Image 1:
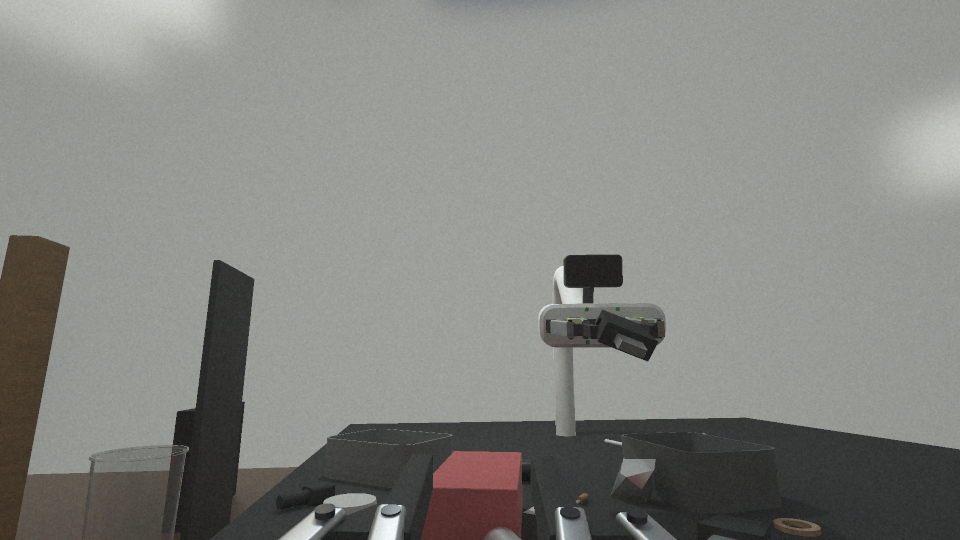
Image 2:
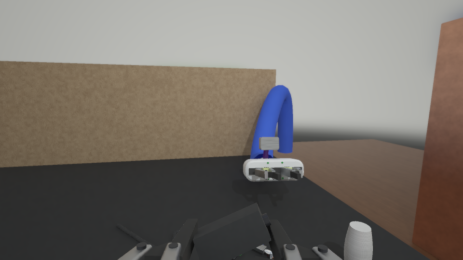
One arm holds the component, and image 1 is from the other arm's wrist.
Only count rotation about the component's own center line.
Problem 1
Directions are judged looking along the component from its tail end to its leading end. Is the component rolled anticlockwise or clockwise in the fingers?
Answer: anticlockwise
